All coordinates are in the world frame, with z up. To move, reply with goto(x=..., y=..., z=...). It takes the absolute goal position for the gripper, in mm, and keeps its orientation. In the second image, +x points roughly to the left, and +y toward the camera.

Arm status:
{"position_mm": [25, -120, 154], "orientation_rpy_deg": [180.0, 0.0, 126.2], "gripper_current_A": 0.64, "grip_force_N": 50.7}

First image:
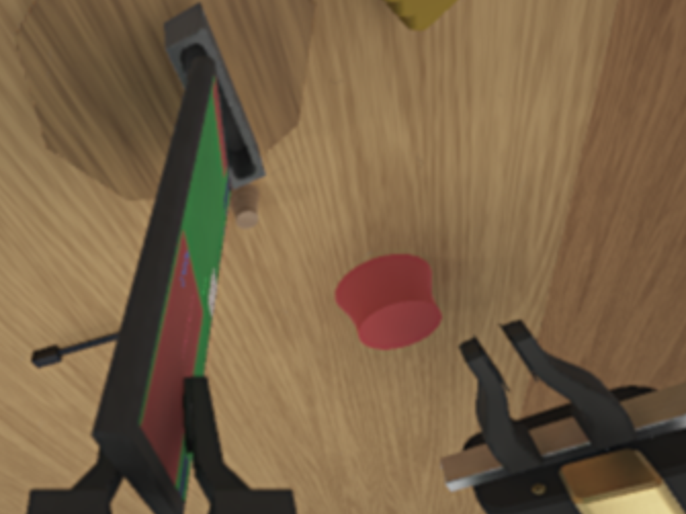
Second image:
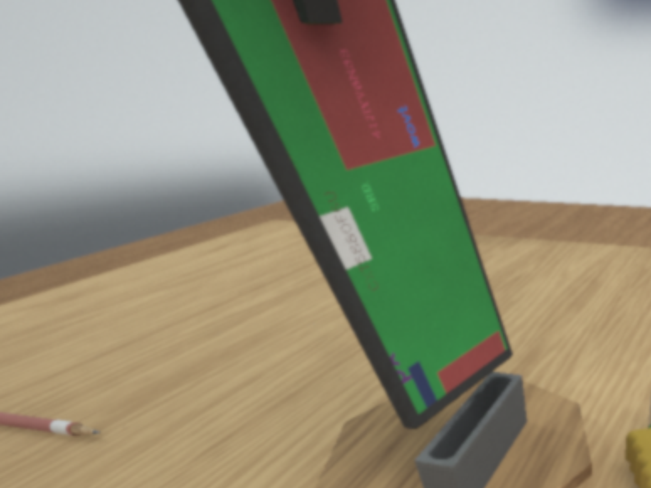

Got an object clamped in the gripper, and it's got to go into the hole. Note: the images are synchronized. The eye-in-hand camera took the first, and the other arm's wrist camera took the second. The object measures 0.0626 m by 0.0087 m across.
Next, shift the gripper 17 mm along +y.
goto(x=25, y=-103, z=154)
